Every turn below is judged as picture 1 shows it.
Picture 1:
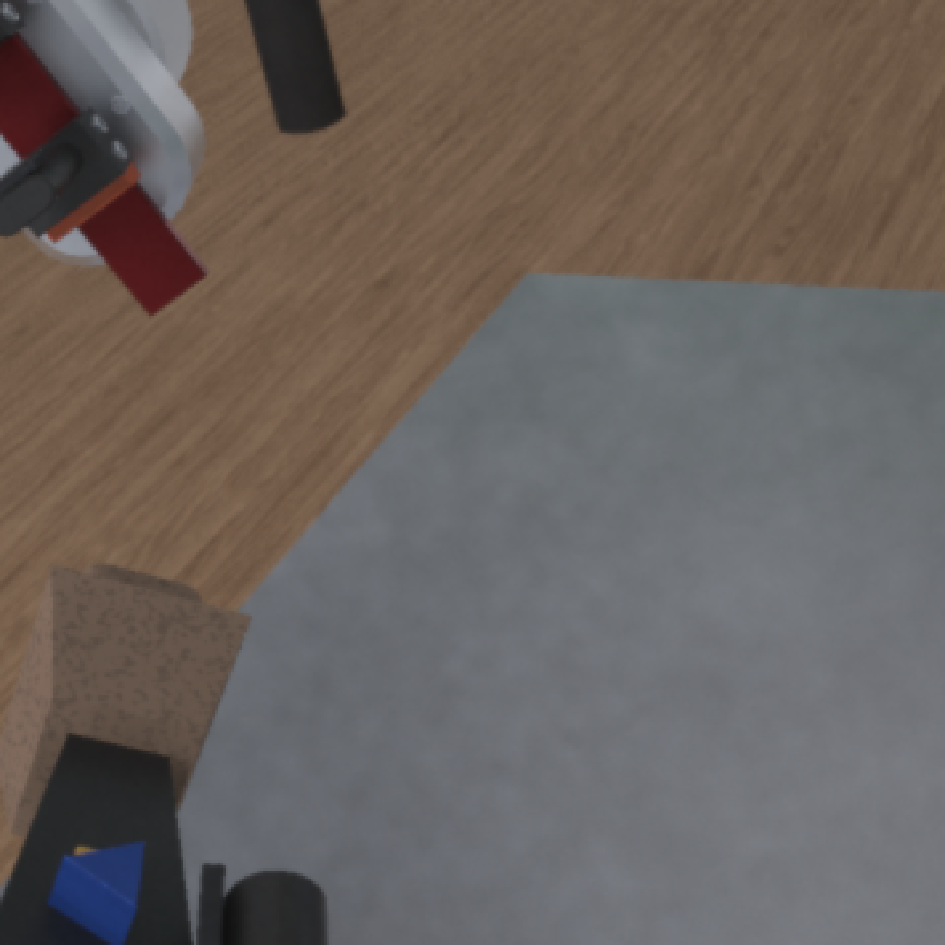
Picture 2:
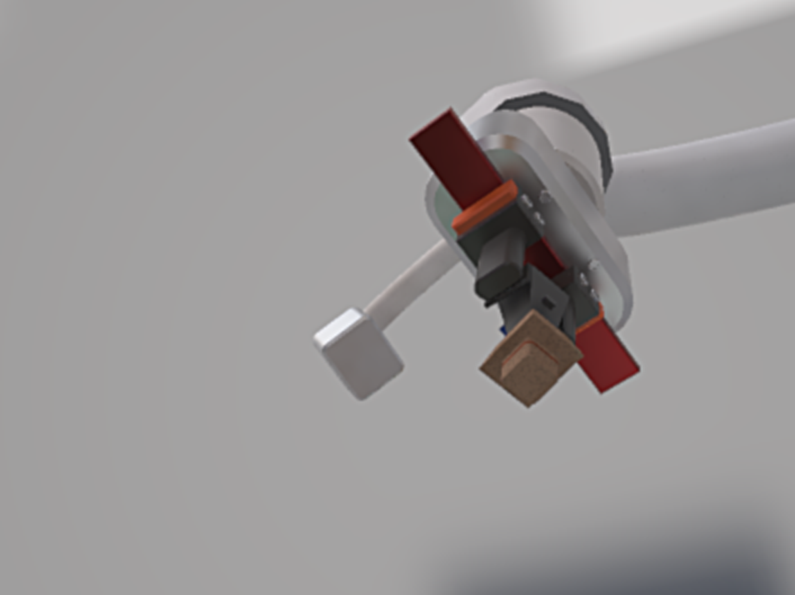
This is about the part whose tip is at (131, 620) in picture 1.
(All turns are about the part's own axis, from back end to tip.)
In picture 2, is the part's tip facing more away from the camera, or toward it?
Toward

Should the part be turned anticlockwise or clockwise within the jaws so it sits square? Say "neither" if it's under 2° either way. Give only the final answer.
Anticlockwise

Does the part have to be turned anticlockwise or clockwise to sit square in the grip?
Anticlockwise
